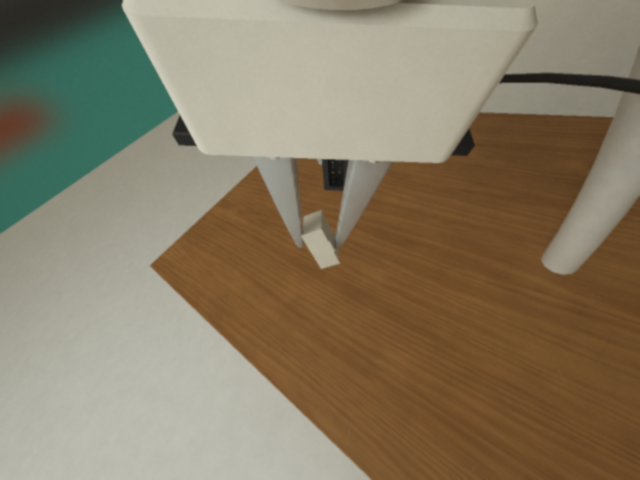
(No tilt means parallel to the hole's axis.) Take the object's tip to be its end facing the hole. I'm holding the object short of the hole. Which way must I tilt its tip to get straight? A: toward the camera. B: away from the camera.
A
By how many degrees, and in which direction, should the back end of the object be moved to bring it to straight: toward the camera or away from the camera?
17°, away from the camera
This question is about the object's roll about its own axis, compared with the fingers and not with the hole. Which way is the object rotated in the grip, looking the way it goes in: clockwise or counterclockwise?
counterclockwise
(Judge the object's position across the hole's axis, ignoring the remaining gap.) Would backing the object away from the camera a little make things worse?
No
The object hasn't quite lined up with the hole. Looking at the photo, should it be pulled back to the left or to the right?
It should be pulled back to the right.
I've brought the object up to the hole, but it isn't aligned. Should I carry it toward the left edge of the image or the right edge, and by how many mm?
The right edge, 6.3 mm
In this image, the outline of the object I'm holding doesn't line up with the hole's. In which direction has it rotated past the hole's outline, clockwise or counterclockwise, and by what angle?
Counterclockwise, 20°.
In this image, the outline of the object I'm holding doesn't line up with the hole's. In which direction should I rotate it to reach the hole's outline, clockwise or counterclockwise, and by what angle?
Clockwise, 20°.
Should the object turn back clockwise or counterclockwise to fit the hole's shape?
clockwise
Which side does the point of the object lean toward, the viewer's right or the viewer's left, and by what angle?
The viewer's left, 5°
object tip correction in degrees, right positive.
5
